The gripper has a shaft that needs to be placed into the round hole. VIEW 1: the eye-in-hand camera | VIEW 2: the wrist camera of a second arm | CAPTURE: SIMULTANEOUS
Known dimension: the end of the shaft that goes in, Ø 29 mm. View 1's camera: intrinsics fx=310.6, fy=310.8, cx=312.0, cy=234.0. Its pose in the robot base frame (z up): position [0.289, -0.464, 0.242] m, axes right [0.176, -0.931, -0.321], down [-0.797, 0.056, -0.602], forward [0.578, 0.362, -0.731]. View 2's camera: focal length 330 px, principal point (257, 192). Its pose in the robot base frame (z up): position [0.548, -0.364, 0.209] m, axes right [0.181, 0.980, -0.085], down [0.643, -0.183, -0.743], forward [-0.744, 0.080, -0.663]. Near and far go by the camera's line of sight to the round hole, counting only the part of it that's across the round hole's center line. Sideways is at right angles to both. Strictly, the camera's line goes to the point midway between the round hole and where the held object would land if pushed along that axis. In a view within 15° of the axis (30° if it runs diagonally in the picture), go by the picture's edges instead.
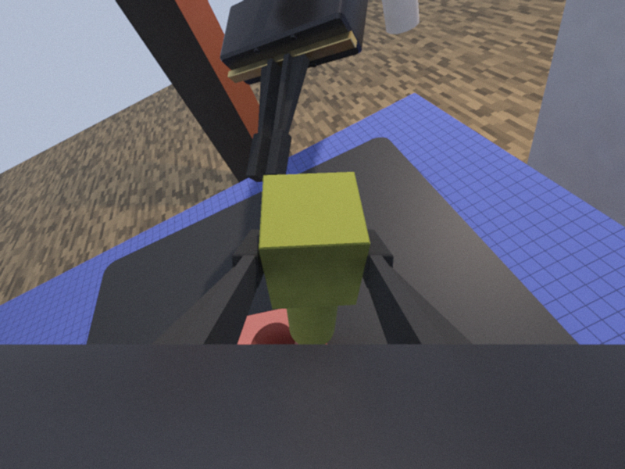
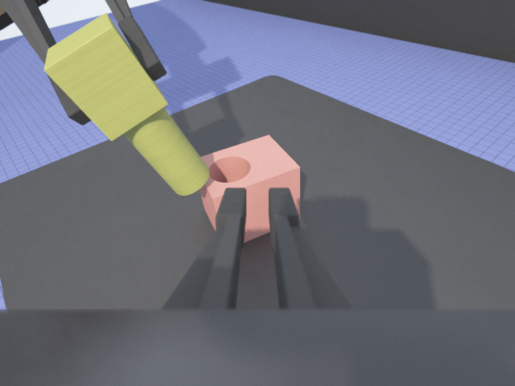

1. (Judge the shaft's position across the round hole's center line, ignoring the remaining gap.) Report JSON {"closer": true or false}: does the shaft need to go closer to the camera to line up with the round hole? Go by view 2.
{"closer": false}
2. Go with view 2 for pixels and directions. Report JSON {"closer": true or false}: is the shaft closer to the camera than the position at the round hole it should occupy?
{"closer": true}
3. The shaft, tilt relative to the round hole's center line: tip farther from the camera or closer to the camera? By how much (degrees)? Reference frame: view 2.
farther, 2 degrees
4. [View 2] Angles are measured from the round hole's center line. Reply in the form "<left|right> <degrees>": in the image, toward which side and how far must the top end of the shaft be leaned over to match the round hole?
right 19
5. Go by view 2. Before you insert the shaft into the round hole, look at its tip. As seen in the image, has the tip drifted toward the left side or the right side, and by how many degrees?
The right side, 19 degrees
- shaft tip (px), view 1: (312, 325)
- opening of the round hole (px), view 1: (271, 346)
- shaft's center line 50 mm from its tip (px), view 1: (311, 285)
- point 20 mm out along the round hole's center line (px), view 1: (258, 335)
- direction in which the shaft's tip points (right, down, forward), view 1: [0.00, 0.63, 0.78]
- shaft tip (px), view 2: (191, 179)
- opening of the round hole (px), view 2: (229, 169)
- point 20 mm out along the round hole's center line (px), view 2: (225, 147)
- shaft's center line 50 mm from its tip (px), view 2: (149, 127)
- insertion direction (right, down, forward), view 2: [0.08, 0.74, 0.66]
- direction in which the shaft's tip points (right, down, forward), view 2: [0.38, 0.61, 0.69]
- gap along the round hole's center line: 7 mm
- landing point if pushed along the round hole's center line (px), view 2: (193, 186)
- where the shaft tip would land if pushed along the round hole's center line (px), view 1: (315, 329)
